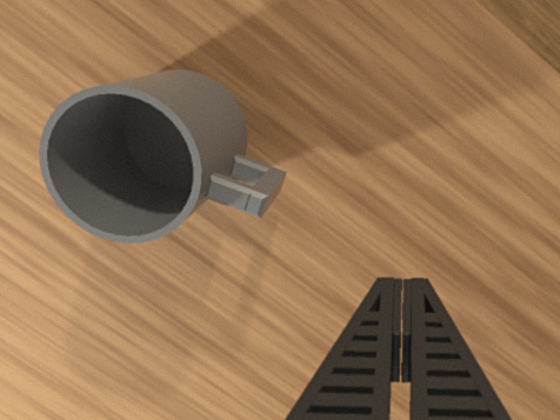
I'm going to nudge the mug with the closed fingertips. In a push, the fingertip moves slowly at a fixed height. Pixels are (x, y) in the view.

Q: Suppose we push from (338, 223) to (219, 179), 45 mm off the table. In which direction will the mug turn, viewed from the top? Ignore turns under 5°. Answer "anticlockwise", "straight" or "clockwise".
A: straight
